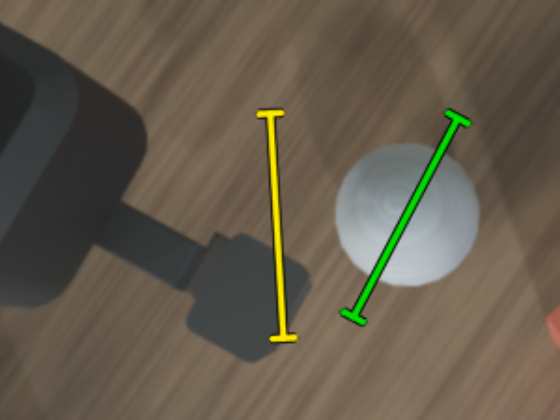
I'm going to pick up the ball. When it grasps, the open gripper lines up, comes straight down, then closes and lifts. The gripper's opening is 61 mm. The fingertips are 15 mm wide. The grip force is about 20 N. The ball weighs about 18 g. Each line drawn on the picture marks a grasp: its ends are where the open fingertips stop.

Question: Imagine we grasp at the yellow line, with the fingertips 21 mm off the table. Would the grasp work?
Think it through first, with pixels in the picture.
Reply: Open fingertips: [270, 113] and [283, 338]
Way in: clear.
Between the pads: nothing. They close 8 mm to the side of it.
Answer: No
